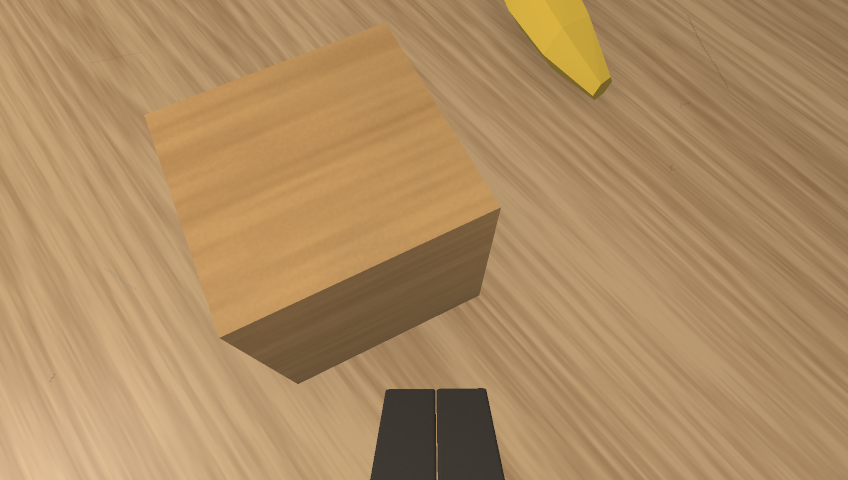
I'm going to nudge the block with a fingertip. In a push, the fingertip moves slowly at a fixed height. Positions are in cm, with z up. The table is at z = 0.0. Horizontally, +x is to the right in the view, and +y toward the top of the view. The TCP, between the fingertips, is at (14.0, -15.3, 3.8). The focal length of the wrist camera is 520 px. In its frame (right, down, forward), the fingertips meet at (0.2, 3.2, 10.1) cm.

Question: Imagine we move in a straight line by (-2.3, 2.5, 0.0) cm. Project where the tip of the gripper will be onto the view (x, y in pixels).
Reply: (327, 283)

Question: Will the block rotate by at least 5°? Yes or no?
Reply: Yes
